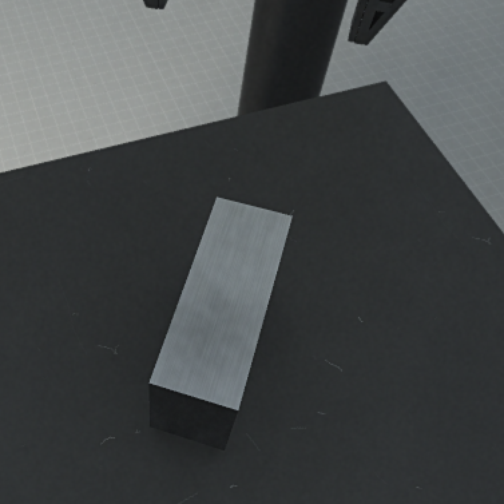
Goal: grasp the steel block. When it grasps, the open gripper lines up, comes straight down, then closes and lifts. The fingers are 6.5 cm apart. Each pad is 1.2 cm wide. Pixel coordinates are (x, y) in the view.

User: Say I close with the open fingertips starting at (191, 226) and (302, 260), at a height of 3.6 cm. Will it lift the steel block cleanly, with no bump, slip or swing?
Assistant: No
